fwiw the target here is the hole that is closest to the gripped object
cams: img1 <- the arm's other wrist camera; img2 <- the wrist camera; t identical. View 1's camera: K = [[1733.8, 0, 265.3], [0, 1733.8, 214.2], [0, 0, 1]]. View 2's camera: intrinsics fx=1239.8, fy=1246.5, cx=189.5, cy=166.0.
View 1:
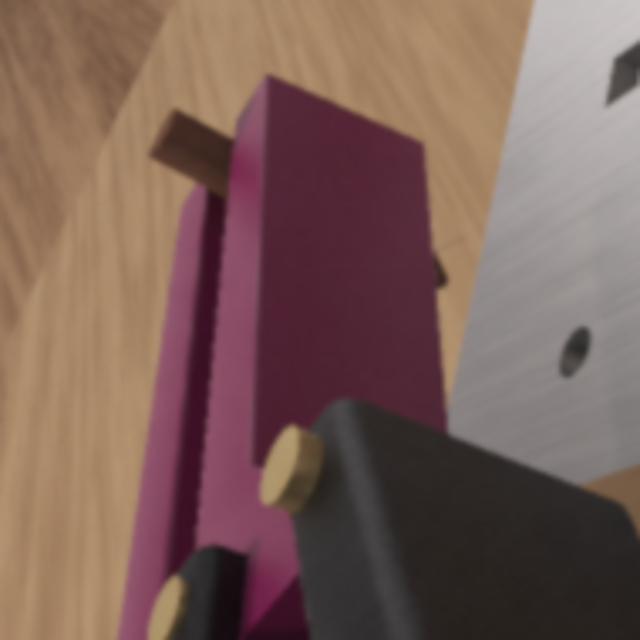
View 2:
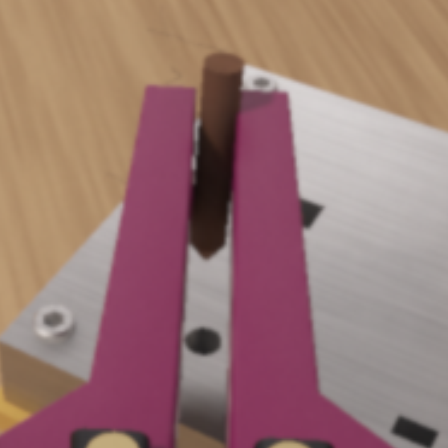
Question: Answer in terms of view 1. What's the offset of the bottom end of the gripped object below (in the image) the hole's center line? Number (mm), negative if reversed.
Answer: -1.2

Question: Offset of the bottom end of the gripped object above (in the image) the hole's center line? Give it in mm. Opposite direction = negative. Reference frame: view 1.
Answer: 1.2

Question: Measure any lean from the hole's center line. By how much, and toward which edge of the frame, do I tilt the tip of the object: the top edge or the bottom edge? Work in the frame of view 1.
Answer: 4.8° toward the top edge

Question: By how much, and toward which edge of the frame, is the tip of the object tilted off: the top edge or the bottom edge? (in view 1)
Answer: 4.8° toward the bottom edge

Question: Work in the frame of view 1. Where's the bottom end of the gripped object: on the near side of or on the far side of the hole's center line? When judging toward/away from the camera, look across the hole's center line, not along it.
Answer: Far side

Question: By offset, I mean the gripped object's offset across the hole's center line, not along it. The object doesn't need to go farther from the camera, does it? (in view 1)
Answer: No, it doesn't.

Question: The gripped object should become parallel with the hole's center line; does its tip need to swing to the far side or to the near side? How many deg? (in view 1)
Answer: Far side, 2.9°
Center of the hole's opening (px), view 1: (575, 352)
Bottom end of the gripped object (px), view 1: (446, 283)
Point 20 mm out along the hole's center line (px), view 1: (381, 270)
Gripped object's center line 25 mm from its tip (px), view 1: (201, 153)
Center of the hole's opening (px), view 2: (203, 341)
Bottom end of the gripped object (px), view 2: (205, 258)
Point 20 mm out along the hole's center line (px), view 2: (208, 231)
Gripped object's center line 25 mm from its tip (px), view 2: (221, 91)
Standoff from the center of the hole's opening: 13.3 mm
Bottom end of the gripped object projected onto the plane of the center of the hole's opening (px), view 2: (202, 329)
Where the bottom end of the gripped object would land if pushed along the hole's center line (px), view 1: (571, 336)

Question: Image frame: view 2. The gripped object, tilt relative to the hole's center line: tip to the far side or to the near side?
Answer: Near side

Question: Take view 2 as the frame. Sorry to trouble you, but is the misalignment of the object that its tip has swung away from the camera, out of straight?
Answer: No

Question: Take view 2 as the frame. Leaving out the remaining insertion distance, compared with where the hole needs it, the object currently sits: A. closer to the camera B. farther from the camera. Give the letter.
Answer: B
